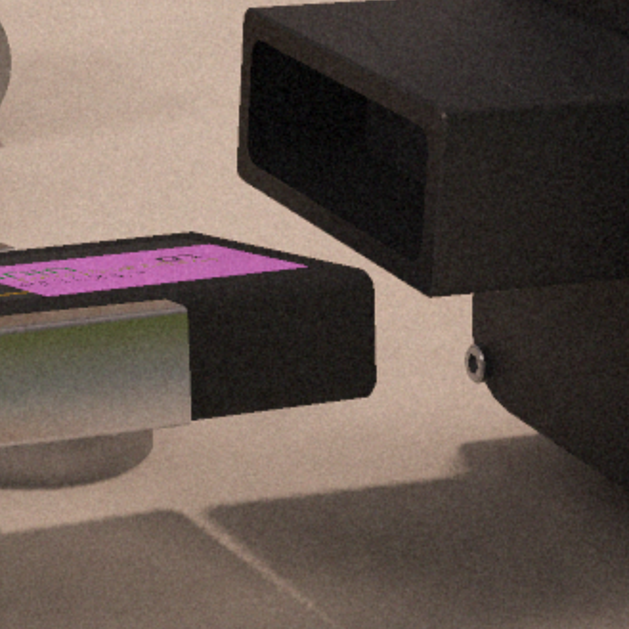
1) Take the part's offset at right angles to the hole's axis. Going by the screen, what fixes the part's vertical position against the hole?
Bring it higher

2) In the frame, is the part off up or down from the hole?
down

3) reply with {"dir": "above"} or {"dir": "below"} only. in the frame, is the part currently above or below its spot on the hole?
{"dir": "below"}

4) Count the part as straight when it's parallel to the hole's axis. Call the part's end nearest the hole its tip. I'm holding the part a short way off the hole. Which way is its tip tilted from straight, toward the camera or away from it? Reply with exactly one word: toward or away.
away

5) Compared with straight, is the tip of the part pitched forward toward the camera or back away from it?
The tip is pitched back away from the camera.

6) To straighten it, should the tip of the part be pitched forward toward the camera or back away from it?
The tip should be pitched forward toward the camera.

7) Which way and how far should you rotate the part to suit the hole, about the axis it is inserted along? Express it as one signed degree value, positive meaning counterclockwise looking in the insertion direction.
-10°

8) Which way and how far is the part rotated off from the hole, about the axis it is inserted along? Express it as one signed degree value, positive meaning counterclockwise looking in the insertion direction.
+10°

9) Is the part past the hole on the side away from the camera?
Yes

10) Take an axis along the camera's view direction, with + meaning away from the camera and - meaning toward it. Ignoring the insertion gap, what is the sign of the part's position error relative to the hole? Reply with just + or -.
+

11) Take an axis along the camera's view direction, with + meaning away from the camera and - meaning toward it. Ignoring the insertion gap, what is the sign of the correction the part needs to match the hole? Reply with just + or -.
-
